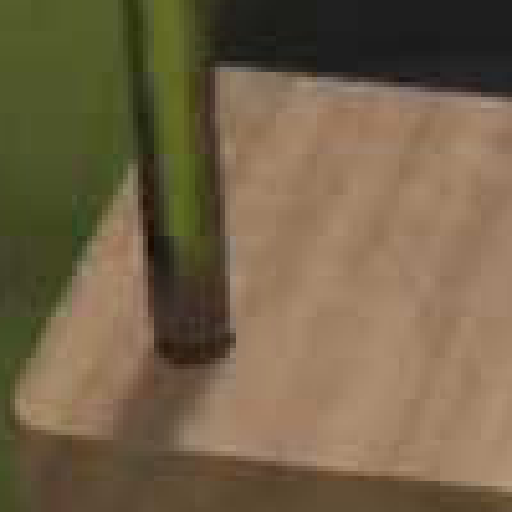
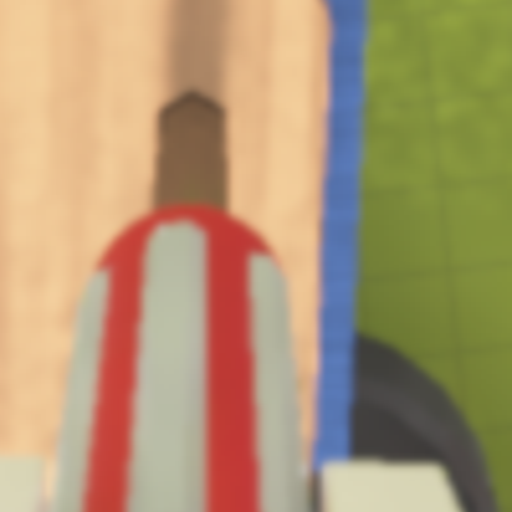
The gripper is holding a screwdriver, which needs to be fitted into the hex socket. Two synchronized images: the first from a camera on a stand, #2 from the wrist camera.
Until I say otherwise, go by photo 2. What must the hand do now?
It's lined up and straight, so guide it straight in.
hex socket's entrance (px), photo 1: [193, 341]
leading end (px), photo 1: [191, 329]
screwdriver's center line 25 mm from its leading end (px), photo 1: [167, 30]
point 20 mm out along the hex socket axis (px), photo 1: [173, 105]
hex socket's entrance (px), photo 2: [192, 128]
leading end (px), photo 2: [192, 131]
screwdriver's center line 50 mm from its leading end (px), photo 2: [188, 317]
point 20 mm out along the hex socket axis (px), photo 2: [191, 192]
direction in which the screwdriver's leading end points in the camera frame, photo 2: [0.04, -0.29, 0.96]
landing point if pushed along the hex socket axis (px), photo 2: [192, 128]
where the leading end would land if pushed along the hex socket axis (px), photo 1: [192, 341]
